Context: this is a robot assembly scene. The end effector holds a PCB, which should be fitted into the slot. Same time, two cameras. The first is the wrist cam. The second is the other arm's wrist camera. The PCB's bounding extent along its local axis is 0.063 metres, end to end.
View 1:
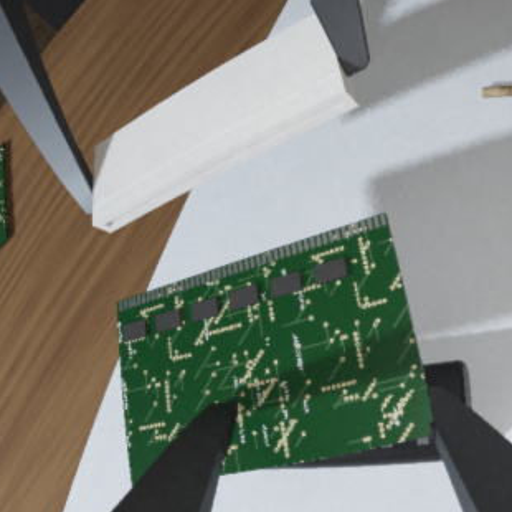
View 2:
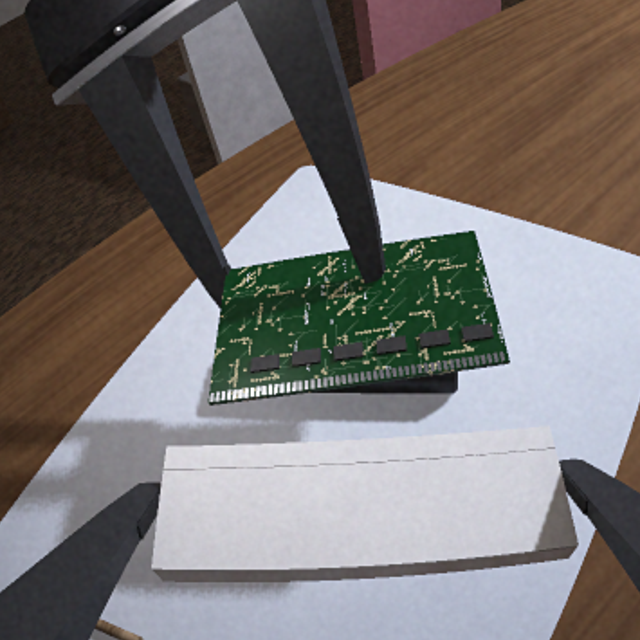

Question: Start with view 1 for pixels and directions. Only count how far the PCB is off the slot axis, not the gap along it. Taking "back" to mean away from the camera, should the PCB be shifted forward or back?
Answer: forward

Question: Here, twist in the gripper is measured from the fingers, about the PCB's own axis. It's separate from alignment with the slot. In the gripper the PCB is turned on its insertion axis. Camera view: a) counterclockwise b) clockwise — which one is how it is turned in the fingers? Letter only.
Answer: a

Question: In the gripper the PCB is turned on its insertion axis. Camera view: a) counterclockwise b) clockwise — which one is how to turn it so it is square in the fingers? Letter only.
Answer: b

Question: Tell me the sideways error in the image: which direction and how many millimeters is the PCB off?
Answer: Right, 6.2 mm

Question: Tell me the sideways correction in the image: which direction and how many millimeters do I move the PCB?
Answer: Left, 6.2 mm

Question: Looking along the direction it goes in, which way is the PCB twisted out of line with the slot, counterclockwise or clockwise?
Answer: It's twisted 8° clockwise out of line.

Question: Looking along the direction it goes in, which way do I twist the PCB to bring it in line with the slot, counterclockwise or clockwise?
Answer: Twist it 8° counterclockwise.

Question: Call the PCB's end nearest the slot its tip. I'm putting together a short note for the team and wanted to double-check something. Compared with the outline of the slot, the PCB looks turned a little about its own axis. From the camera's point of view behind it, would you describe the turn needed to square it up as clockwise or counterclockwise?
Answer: Counterclockwise
